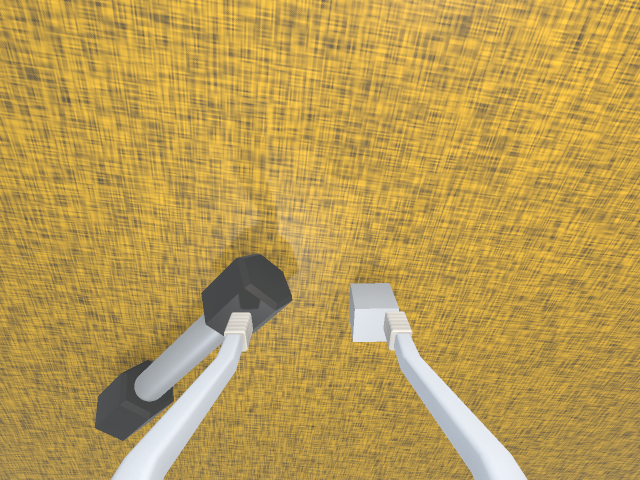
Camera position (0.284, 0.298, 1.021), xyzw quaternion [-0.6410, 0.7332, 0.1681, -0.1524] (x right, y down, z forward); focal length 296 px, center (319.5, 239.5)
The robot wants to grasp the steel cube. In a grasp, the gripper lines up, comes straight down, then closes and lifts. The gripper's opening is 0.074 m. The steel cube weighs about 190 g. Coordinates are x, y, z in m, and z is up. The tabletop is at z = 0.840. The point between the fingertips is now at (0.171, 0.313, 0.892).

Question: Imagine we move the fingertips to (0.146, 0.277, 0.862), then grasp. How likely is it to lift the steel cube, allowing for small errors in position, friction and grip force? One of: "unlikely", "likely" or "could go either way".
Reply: likely

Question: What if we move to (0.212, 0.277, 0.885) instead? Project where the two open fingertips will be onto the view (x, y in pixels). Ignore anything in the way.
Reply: (305, 243) and (448, 243)

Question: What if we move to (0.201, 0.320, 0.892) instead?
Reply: (225, 277) and (368, 276)

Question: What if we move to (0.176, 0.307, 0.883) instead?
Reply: (264, 302) and (392, 302)
